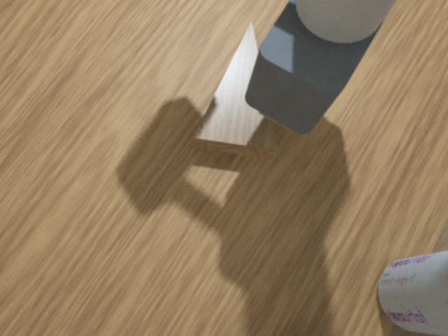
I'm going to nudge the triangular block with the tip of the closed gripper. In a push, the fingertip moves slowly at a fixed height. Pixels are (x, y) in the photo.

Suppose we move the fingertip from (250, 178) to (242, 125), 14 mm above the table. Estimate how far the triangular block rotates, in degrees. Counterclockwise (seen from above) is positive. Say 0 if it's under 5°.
0
